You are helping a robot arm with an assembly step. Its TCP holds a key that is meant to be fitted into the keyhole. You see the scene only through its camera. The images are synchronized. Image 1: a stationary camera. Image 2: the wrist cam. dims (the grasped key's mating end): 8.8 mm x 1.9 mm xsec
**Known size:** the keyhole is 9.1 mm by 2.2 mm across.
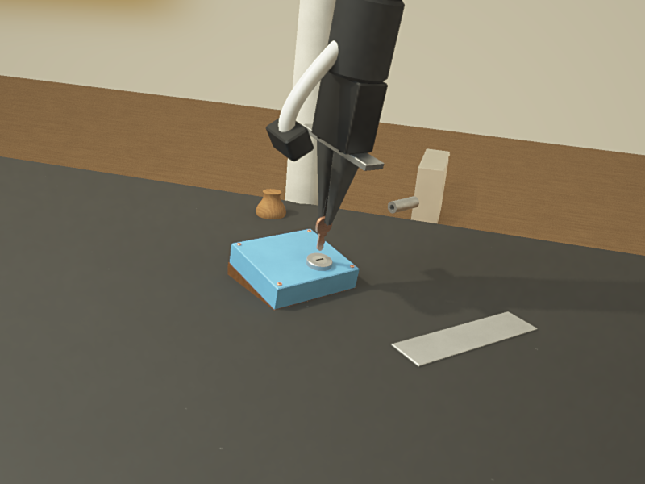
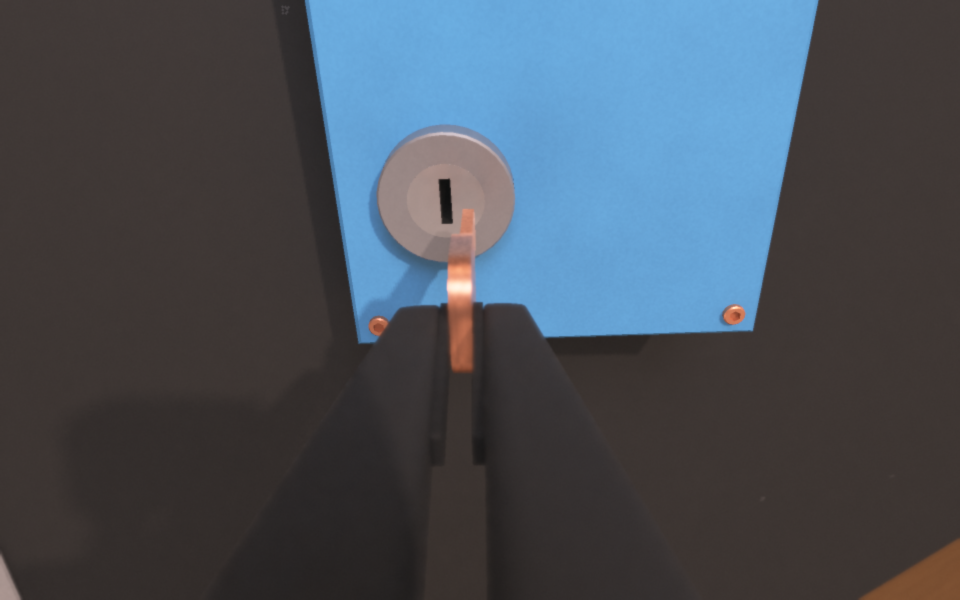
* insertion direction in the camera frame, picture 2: [0.00, -0.50, 0.87]

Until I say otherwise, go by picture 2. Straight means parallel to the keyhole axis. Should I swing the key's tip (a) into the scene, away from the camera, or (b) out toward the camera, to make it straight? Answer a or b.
b

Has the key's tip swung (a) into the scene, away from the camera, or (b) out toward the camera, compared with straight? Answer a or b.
a

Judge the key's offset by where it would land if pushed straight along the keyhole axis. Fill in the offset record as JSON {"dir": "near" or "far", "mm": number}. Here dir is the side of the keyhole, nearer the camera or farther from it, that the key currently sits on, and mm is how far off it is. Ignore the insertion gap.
{"dir": "far", "mm": 1}
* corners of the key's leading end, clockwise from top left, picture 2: [464, 219], [474, 219], [475, 233], [464, 233]
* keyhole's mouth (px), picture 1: [319, 259]
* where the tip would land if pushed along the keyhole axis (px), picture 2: [470, 210]
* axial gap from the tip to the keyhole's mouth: 8 mm
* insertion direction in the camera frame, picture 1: [-0.17, 0.86, 0.48]
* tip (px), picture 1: [319, 250]

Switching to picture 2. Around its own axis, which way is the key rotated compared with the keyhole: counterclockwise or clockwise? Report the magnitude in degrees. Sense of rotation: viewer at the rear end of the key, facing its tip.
0.6° clockwise

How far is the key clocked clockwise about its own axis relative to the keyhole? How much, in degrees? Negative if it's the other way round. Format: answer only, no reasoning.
0.6

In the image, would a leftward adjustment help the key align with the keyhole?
Yes

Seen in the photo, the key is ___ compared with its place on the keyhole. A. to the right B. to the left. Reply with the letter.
A

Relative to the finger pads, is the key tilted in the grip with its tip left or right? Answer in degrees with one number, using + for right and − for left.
1.1
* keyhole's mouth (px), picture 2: [445, 201]
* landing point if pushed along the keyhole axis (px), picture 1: [318, 256]
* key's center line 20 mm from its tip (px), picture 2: [465, 273]
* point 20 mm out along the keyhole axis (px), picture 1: [323, 242]
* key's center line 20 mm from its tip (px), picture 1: [322, 233]

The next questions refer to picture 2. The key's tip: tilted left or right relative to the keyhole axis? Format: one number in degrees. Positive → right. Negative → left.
1.1

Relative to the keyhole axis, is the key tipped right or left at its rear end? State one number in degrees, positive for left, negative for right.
1.1
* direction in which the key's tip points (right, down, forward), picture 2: [0.02, -0.46, 0.89]
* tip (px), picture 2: [469, 226]

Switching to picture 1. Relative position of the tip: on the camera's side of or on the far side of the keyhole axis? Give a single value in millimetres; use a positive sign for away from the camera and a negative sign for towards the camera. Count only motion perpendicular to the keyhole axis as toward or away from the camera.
5

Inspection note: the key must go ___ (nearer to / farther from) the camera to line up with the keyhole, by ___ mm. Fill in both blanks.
Nearer to, 5 mm

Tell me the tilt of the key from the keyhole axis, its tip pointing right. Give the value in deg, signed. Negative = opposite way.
1.5

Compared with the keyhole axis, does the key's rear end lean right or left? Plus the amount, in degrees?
1.5° left
